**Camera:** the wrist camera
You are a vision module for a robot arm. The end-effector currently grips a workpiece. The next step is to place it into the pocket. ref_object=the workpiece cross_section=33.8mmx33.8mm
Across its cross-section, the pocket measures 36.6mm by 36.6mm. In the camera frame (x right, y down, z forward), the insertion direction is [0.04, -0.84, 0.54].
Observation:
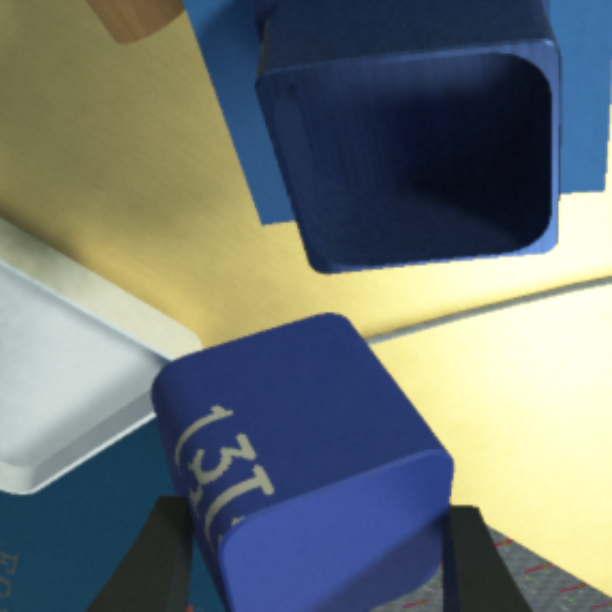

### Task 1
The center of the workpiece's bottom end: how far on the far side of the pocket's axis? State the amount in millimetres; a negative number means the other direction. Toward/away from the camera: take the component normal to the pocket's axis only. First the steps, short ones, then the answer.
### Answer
Leading end at (260, 411), pocket at (422, 170)
Gap along the axis ≈ 15.7 mm
Pushed straight in, it lands at (267, 336)
Its miss has a component of 169.6 px to the far side
Scale that way ≈ 4.42 px/mm
Offset = 169.6 / 4.42 = 38.4 mm
So: 38.4
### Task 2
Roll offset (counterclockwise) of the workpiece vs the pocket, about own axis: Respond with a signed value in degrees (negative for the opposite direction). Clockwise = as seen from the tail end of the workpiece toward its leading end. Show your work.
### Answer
Across its leading end, its midline runs from (165, 443) to (351, 381)
Matched to the pocket, that would run from (170, 456) to (349, 368)
So it's rolled about 11° clockwise
So: -11
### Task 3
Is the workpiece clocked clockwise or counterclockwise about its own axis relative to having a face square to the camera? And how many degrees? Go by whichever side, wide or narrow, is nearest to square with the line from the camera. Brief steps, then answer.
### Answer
Across its leading end, its midline runs from (165, 443) to (351, 381)
Square to the camera, that would run from (173, 460) to (347, 363)
So it's rolled about 15° clockwise
So: clockwise, 15°
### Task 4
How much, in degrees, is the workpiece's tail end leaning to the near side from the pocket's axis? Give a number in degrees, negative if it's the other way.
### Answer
13
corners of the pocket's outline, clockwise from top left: (261, 81), (551, 48), (550, 250), (318, 271)
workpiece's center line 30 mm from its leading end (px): (336, 548)
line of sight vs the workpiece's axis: 47°
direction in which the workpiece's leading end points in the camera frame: [-0.40, -0.64, 0.65]
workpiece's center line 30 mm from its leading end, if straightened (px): (245, 584)
